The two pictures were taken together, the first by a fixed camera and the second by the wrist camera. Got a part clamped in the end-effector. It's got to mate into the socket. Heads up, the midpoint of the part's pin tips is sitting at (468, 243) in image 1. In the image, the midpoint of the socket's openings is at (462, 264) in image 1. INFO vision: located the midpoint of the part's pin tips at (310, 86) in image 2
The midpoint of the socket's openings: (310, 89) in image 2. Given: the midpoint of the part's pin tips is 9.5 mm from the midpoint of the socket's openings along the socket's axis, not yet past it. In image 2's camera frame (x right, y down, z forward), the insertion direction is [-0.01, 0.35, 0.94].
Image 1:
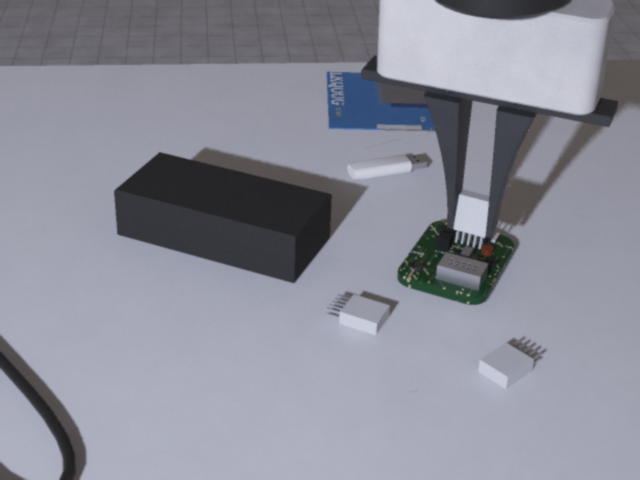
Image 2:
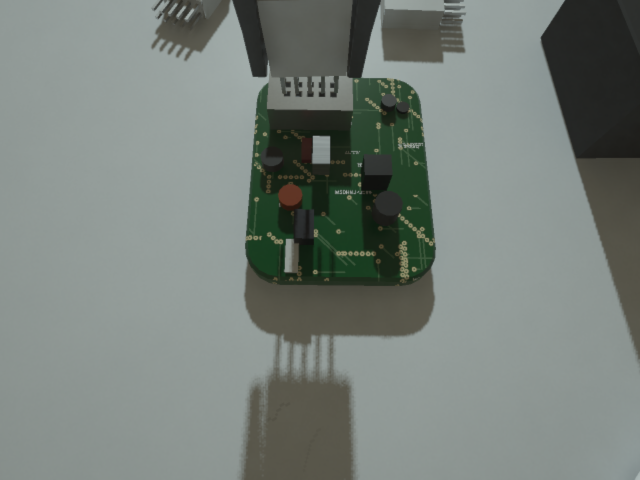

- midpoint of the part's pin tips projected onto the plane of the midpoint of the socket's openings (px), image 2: (310, 109)
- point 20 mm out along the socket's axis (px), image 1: (466, 234)
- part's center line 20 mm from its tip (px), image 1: (474, 212)
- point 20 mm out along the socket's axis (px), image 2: (309, 32)
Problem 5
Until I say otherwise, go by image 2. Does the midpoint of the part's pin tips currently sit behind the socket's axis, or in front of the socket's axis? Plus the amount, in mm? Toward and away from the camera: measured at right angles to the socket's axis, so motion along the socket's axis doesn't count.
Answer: 7.6 mm in front
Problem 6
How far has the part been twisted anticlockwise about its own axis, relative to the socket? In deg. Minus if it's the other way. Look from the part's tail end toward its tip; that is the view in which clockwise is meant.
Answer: 1
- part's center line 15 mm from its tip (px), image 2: (307, 44)
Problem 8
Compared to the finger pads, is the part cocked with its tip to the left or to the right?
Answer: right
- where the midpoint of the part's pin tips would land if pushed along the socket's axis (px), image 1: (466, 257)
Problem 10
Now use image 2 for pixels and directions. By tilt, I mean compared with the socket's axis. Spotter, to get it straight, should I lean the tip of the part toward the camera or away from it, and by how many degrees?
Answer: Toward the camera, 5°
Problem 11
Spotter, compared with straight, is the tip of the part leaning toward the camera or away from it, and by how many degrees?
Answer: Away from the camera, 5°
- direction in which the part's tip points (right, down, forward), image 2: [0.01, 0.27, 0.96]
